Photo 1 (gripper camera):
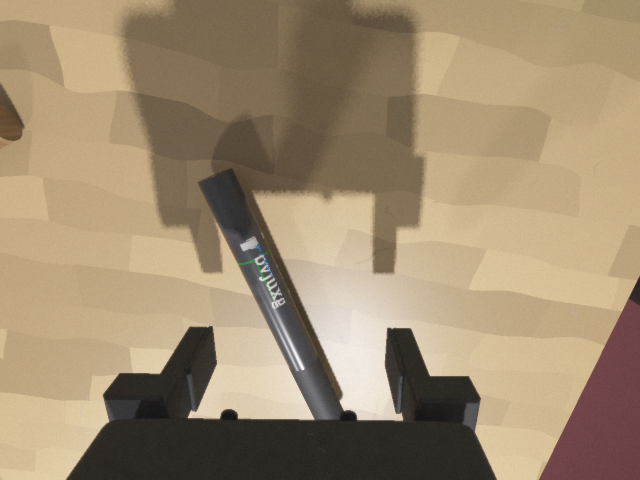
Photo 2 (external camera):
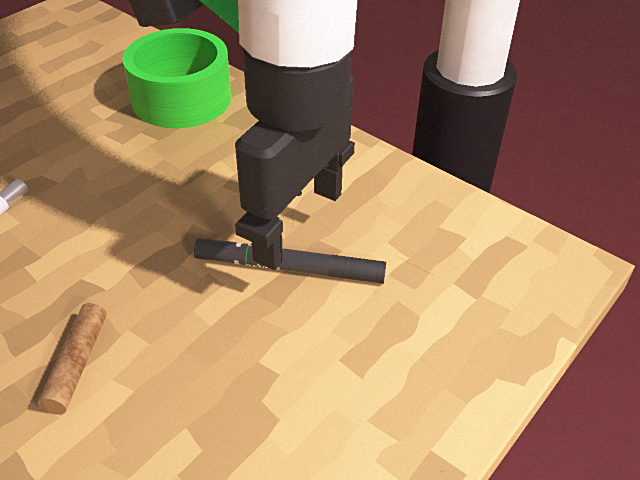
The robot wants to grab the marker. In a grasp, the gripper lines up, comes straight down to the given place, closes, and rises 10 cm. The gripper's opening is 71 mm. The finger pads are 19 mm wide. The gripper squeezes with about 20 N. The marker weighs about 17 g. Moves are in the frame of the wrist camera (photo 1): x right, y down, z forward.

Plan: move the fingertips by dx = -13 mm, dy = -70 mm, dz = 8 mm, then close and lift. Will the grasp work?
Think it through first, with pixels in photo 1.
Open fingertips: (189, 181) and (351, 181)
Their height above the table: 4 mm
Way in: clear.
The fingers overlap it by 12 mm from their tips.
Width at the pads: 18 mm
Once gripped, the pads press on it head-on.
Weight: about 17 g
Center of mass: (279, 311), 65 mm horizontally from the middle of where it's gripped
The pads can hold that.
Answer: Yes.

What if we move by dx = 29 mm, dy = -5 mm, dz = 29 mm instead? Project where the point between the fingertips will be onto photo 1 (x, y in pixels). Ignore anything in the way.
(361, 319)

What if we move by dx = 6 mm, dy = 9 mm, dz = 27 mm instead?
(314, 347)
